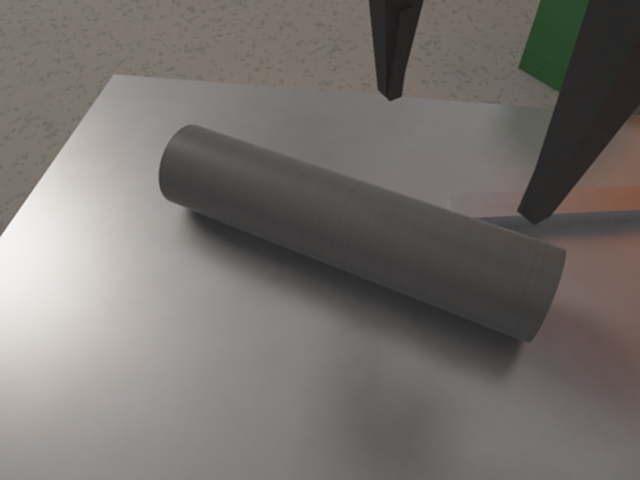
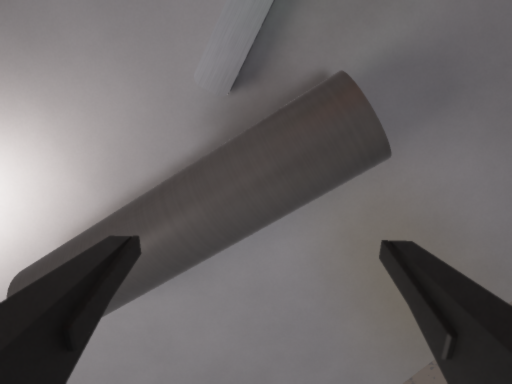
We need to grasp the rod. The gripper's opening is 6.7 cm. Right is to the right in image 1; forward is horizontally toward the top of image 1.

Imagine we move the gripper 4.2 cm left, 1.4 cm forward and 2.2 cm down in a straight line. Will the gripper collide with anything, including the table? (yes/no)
no
